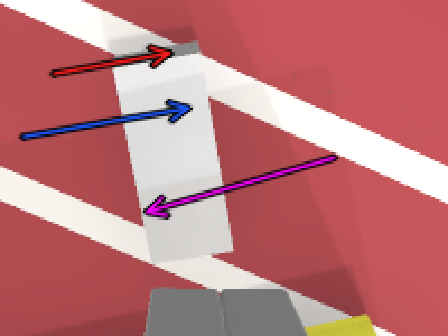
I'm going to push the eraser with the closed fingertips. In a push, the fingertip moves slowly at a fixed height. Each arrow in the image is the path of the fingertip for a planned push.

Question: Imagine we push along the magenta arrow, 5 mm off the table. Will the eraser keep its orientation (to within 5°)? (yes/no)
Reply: no
